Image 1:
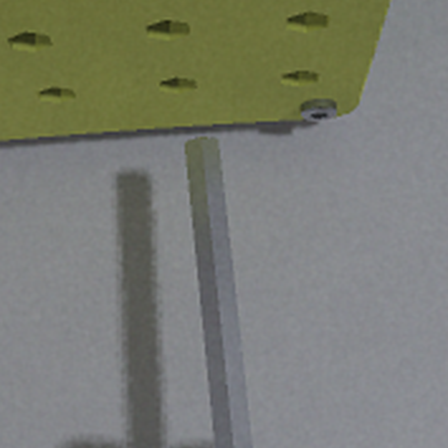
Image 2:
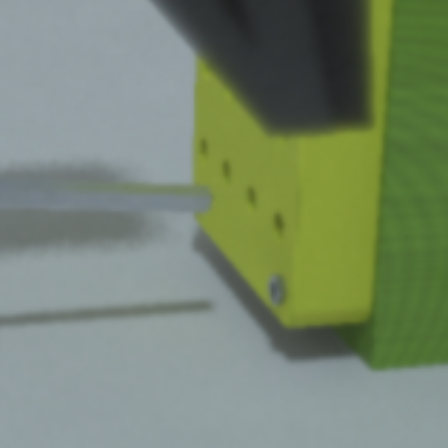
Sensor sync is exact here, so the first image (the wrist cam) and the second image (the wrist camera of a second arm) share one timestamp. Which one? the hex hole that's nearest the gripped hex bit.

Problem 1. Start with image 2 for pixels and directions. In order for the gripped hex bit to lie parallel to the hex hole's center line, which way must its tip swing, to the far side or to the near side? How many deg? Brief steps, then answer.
If it were straight, the gripped hex bit would be seen about 75° from end-on
It's seen about 71° from end-on
Its back end leans 75 - 71 = 4° to the near side, so its tip points to the far side
So: near side, 4°

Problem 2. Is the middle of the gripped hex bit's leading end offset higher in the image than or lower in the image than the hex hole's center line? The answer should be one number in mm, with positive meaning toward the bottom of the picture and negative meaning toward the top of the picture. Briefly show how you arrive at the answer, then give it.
Tip at (208, 199), hex hole at (251, 199)
Gap along the axis ≈ 7.9 mm
Pushed straight in, it lands at (255, 196)
Its miss has a component of 2.1 px toward the top of the picture
Scale that way ≈ 6.24 px/mm
Offset = 2.1 / 6.24 = 0.3 mm
So: -0.3

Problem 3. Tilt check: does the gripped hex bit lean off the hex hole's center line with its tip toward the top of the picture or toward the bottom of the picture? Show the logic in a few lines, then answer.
Tip at (208, 199)
30 mm back along its center line: (19, 193)
If it were straight, that would be at (16, 208)
The difference has a component of 14.3 px toward the top of the picture
At about 6.64 px/mm, that's 14.3 / 6.64 = 2.2 mm
Its back end leans asin(2.2 / 30) = 4° that way, so its tip points toward the bottom of the picture
So: down

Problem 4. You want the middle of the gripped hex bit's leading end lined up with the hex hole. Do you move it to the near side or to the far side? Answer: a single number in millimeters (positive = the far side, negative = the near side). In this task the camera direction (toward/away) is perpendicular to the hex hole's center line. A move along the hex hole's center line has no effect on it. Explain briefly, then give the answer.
Image 2: tip at (208, 199), hex hole at (251, 199)
Image 1: tip at (201, 143), hex hole at (177, 85)
Let g be the gap along the axis, d the offset away from image 2's camera, and s the offset downward in image 2
s ≈ -0.3 mm
In image 2 it looks 6.8 mm out along the axis: 0.96 g + 0.29 d = 6.8
In image 1 it looks 2.4 mm across the axis (right is positive): -0.94 d + 0.35 s = 2.4
Solving: g = 7.9 mm, d = -2.7 mm
So: 2.7
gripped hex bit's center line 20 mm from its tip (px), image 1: (219, 311)
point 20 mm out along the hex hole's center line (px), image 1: (185, 249)
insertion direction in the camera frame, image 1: [-0.05, -0.98, 0.17]
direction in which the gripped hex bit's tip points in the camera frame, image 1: [-0.09, -0.96, 0.26]
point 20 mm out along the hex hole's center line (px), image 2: (129, 205)
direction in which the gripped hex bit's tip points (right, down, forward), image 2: [0.91, 0.01, 0.42]
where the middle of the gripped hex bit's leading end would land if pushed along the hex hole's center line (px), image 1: (198, 80)
